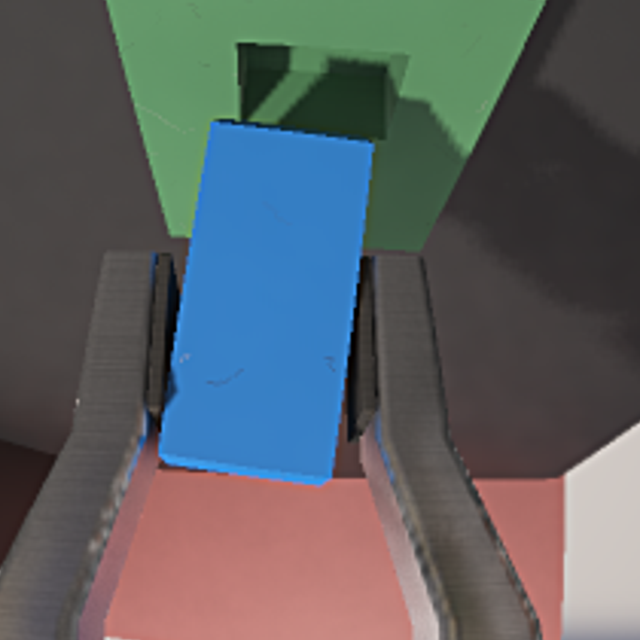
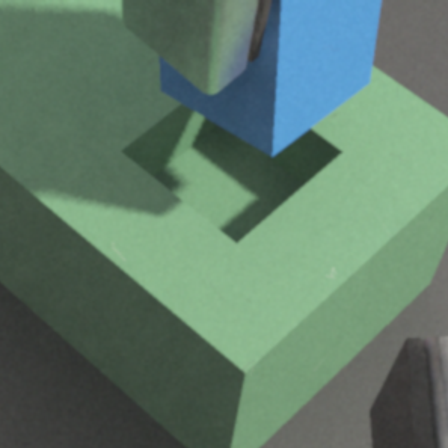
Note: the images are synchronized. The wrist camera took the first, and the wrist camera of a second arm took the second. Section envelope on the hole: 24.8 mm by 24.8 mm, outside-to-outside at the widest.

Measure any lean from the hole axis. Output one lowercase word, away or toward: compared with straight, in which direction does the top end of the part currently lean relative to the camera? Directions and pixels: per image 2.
away

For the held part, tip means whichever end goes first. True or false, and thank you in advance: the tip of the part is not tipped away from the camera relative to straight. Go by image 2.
True

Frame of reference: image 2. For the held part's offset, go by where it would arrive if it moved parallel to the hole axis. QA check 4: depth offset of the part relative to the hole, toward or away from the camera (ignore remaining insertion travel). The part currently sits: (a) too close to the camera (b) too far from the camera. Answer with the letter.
b

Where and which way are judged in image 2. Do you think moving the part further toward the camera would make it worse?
No

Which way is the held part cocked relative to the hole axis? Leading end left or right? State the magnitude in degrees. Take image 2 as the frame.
5° right

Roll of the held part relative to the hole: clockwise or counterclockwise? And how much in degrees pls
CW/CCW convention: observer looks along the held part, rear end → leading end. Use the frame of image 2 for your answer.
0°
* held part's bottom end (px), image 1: (291, 151)
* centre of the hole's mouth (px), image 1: (318, 94)
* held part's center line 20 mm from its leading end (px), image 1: (272, 284)
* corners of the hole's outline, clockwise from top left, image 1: (236, 42), (410, 54), (385, 140), (240, 130)
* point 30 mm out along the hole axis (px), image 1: (310, 275)
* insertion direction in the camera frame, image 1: [0.06, -0.95, 0.30]
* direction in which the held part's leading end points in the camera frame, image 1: [0.14, -0.98, 0.15]
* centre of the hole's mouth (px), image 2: (232, 151)
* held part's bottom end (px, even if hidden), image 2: (264, 93)
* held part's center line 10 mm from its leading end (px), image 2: (267, 35)
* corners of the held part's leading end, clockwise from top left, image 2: (172, 97), (258, 37), (357, 90), (271, 155)
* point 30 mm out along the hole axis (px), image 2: (250, 2)
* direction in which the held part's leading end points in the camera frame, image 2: [0.04, 0.59, 0.81]
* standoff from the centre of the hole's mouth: 11.6 mm
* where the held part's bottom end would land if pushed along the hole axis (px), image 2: (256, 145)
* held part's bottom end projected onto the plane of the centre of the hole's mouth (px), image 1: (295, 86)
